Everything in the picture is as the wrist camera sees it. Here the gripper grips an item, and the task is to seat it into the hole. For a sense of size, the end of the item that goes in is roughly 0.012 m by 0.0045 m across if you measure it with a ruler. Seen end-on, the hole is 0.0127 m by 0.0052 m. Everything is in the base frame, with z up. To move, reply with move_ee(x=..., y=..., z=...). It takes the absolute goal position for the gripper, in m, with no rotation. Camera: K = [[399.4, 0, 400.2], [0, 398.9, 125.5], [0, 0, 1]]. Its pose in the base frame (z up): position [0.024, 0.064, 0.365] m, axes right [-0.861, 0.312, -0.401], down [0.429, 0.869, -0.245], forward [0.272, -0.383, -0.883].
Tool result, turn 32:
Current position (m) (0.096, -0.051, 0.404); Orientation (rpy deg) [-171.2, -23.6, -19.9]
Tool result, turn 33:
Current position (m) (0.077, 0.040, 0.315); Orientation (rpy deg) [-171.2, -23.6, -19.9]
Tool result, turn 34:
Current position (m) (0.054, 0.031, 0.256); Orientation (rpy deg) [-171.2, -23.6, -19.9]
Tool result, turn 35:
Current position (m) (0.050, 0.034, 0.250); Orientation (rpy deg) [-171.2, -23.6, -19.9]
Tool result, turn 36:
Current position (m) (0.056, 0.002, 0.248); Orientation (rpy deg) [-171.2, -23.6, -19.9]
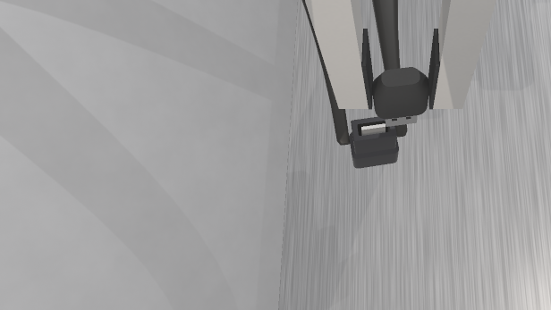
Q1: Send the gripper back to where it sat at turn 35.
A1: move_ee(x=0.050, y=0.034, z=0.250)

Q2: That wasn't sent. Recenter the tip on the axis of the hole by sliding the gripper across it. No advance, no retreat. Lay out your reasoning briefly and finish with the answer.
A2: Now at (0.056, 0.002, 0.248)
Move by (0.009, -0.002, 0.005)
x: 0.056 + 0.009 = 0.065
y: 0.002 - 0.002 = 0.000
z: 0.248 + 0.005 = 0.253
Answer: move_ee(x=0.065, y=0.000, z=0.253)
